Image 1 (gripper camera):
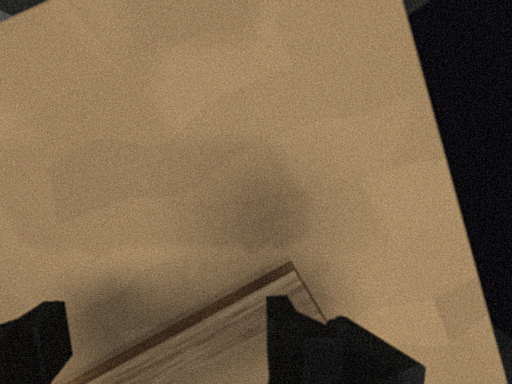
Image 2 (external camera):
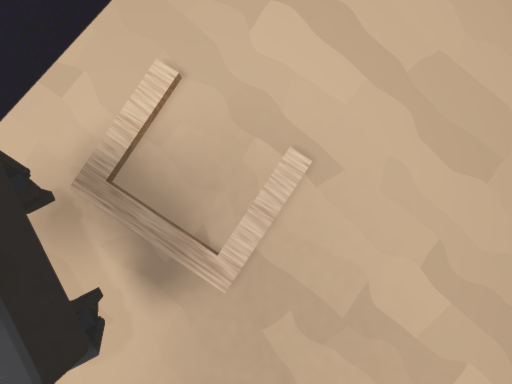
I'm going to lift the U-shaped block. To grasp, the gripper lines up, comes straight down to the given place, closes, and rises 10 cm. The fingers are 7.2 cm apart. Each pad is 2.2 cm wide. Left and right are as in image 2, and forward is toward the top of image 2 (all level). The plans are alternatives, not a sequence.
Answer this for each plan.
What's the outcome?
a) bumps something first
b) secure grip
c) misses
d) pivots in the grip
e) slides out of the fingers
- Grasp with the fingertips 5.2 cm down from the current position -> a
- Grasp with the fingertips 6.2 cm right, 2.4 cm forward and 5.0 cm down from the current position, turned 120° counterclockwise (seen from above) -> b
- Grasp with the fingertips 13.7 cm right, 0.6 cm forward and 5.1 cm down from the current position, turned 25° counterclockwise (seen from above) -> b
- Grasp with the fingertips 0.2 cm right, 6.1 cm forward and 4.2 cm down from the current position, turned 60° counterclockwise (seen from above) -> c
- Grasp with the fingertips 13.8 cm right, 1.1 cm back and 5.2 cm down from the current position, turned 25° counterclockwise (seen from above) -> b
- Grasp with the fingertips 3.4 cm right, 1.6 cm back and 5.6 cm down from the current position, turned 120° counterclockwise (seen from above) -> a
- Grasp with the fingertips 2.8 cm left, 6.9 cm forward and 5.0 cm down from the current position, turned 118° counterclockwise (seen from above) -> c
